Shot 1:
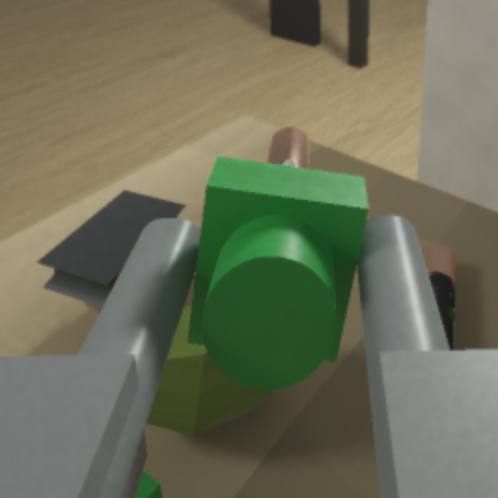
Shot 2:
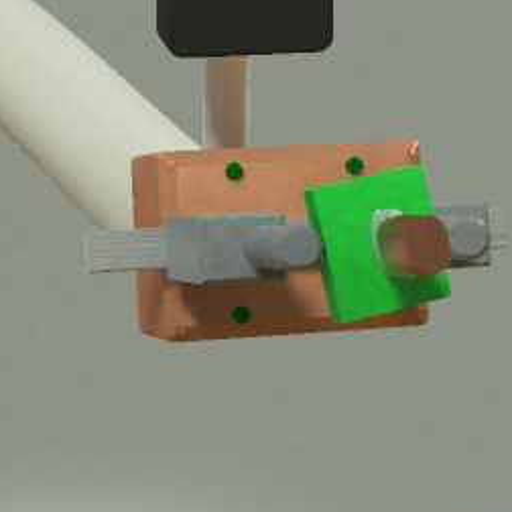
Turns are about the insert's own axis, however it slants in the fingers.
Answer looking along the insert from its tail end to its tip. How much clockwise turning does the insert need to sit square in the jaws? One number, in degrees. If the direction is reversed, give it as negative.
-10
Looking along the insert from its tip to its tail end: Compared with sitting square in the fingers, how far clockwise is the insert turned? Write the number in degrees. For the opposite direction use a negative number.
-10
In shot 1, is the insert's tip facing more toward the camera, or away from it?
away
